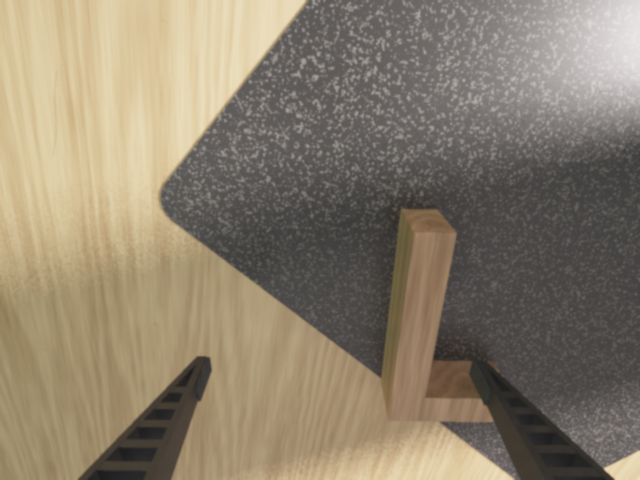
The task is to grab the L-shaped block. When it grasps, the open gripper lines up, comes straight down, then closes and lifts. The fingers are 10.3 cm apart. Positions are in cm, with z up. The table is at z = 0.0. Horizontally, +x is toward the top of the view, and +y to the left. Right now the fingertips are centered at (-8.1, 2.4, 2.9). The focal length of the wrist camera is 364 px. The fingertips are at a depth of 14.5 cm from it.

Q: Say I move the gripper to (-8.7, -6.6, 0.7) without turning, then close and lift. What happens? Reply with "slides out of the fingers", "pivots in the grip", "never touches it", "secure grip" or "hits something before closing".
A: hits something before closing
